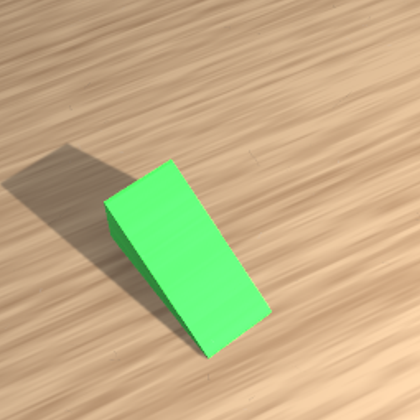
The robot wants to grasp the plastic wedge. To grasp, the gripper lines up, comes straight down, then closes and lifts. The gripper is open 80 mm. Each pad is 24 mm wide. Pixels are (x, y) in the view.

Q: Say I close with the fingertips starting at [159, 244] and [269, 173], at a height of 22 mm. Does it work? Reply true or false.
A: false
